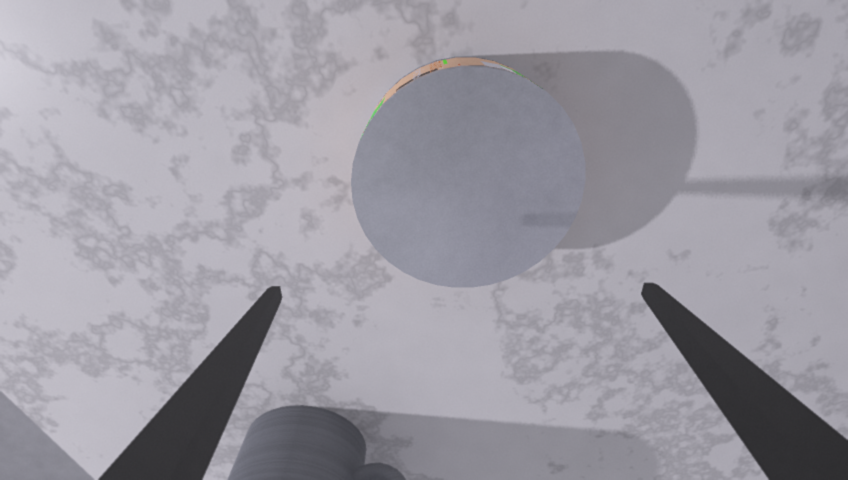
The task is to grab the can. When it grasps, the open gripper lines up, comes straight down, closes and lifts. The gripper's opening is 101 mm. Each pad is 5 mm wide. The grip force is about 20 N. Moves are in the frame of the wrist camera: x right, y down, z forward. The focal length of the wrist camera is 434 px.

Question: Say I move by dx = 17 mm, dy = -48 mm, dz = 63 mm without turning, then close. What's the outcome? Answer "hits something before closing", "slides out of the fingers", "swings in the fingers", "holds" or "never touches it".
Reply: hits something before closing
